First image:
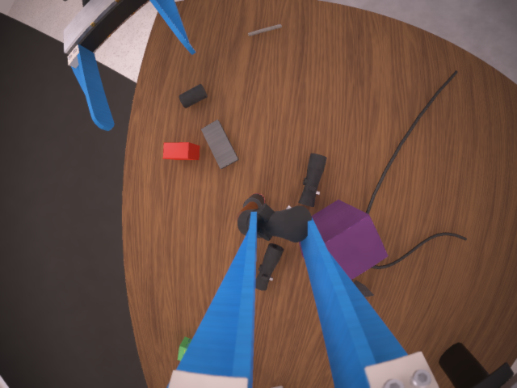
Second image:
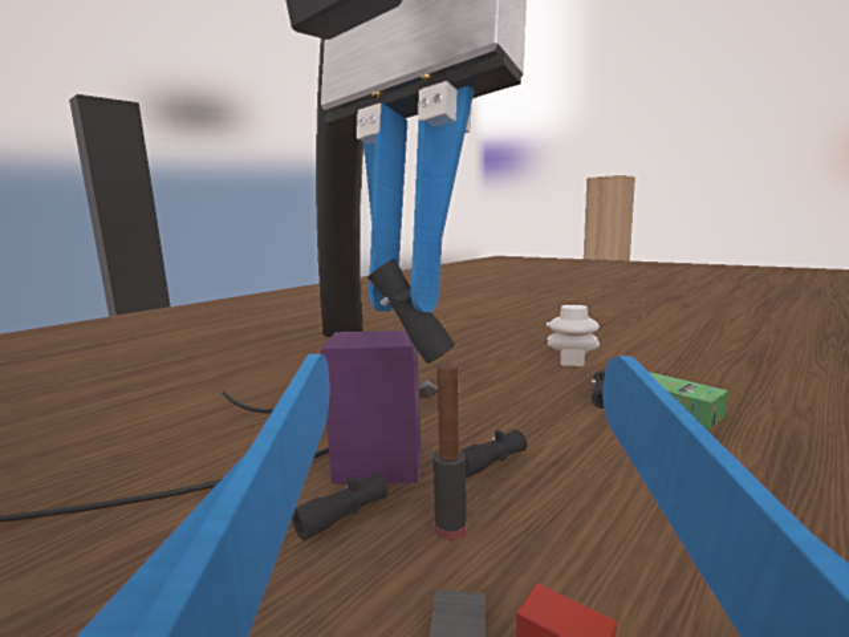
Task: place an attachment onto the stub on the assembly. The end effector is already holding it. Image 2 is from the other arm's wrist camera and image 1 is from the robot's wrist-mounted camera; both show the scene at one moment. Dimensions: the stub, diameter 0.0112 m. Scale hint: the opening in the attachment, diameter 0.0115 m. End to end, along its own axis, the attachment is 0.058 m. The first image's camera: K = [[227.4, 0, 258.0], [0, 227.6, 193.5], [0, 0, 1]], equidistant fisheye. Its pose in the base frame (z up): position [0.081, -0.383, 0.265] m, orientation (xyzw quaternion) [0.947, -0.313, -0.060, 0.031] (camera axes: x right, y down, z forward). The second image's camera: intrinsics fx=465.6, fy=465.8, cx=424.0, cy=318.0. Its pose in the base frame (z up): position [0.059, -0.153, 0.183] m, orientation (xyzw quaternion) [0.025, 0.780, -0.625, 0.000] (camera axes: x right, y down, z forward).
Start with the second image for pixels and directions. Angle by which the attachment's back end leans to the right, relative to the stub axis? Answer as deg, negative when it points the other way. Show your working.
Leading end at (441, 354)
50 mm back along its center line: (389, 279)
If it were straight, that would be at (438, 263)
The difference has a component of 50.9 px to the left
At about 1.86 px/mm, that's 50.9 / 1.86 = 27.4 mm
Its back end leans asin(27.4 / 50) = 33° that way, so its leading end points to the right
Answer: -33
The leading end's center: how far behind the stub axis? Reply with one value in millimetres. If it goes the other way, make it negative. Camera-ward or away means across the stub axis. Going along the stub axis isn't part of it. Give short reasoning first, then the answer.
The second image: leading end at (441, 354), stub at (447, 365)
The first image: leading end at (249, 223), stub at (243, 218)
Let g be the gap along the axis, d the offset away from the second image's camera, and s the offset to the right in the second image
s ≈ -3.2 mm
In the second image it looks 6.6 mm out along the axis: 0.95 g + 0.32 d = 6.6
In the first image it looks 5.5 mm across the axis (right is positive): 0.94 d - 0.33 s = 5.5
Solving: g = 5.4 mm, d = 4.7 mm
Answer: 4.7
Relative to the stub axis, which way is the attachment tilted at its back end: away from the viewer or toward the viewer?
Away
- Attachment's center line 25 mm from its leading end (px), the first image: (266, 223)
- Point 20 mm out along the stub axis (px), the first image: (238, 224)
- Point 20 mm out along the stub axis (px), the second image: (446, 330)
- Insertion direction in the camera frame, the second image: [0.03, 0.98, 0.22]
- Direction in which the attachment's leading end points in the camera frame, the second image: [0.57, 0.82, 0.04]
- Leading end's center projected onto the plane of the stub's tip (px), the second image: (441, 363)
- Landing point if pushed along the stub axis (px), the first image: (250, 221)
